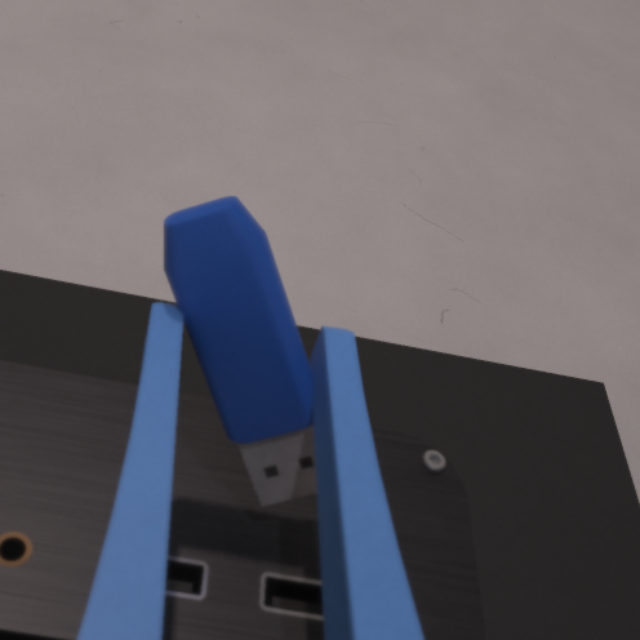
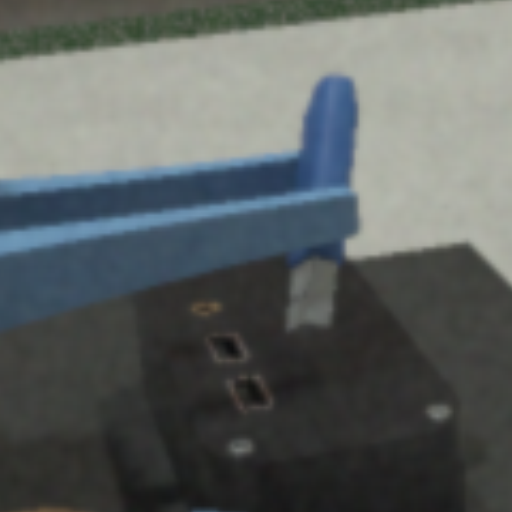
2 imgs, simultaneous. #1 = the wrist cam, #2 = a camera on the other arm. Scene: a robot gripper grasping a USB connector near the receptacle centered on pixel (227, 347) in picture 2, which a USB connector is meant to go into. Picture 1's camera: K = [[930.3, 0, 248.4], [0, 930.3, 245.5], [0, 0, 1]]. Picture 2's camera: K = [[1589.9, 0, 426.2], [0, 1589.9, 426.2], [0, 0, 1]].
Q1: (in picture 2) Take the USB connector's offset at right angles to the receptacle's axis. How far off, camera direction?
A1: 15.7 mm too close to the camera.
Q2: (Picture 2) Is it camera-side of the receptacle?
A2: Yes.
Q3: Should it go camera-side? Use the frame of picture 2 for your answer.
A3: No.
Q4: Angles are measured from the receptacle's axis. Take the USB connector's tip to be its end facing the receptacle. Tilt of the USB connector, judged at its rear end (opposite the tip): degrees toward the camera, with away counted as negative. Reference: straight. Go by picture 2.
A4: -33.1°
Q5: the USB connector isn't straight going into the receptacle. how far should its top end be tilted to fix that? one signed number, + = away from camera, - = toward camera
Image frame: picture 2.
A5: -33.1°
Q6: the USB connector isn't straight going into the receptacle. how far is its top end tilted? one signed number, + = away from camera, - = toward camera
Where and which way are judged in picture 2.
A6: +33.1°
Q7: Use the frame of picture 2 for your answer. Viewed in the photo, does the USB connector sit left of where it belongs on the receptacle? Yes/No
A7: No
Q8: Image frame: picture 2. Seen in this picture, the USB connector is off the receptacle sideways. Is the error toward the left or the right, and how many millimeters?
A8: Toward the right, 15.1 mm
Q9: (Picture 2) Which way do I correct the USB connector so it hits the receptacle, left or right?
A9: left
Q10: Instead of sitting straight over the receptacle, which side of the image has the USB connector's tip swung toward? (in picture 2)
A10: Left
